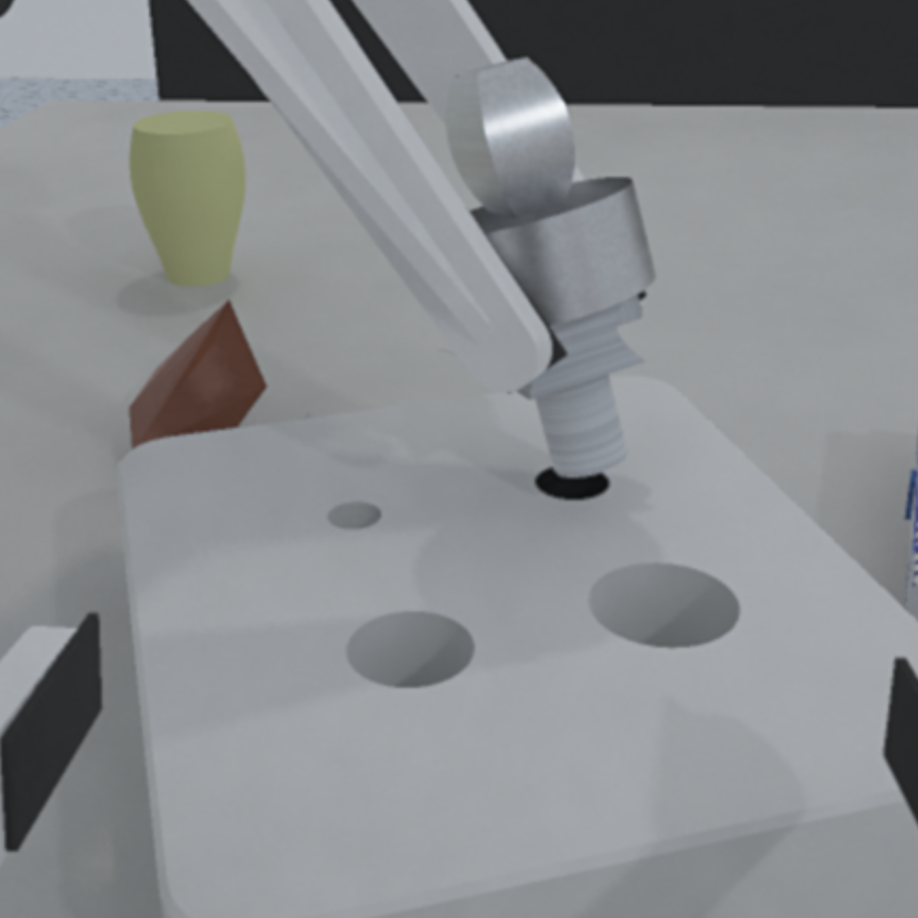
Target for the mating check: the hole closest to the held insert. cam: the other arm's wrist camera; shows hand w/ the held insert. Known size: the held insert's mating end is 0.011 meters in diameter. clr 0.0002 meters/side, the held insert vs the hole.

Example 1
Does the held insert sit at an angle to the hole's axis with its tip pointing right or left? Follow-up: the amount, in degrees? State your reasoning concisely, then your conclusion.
Tip at [591, 462]
50 mm back along its center line: [504, 125]
If it were straight, that would be at [600, 122]
The difference has a component of 97.4 px left
At about 7.52 px/mm, that's 97.4 / 7.52 = 13.0 mm
Its tail end leans asin(13.0 / 50) = 15° that way, so its tip points right
So: 15° right
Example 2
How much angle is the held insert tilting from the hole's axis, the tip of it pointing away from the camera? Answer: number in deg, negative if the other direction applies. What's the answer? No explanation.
-9
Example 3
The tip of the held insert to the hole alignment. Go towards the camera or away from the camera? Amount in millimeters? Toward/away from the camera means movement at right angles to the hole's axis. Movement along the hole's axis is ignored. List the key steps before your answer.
Tip at [591, 462], hole at [572, 481]
Gap along the axis ≈ 6.9 mm
Pushed straight in, it lands at [590, 503]
Its miss has a component of 20.9 px towards the camera
Scale that way ≈ 3.3 px/mm
Offset = 20.9 / 3.3 = 6.3 mm
So: 6.3 mm away
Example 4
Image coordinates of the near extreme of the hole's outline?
[571, 500]
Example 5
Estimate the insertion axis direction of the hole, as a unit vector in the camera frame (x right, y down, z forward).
[0.03, 0.92, 0.40]
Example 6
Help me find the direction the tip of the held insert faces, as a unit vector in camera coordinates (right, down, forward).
[0.27, 0.94, 0.22]
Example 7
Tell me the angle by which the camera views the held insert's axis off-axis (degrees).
71
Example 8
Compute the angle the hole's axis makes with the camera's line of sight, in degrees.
61
